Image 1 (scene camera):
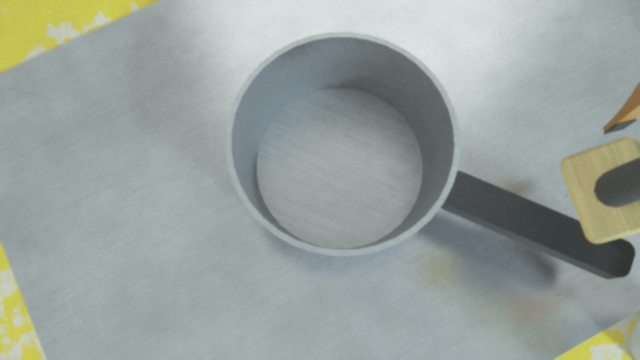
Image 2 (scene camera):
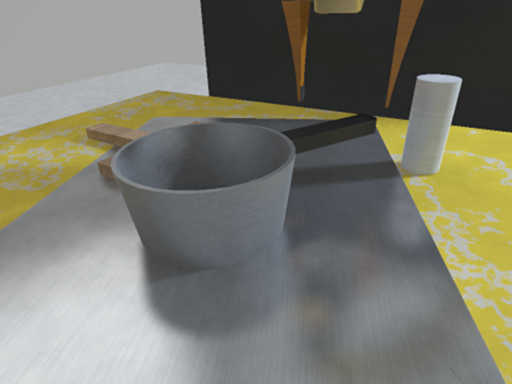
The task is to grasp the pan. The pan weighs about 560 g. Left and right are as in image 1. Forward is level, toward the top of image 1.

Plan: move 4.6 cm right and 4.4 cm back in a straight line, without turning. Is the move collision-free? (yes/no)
no
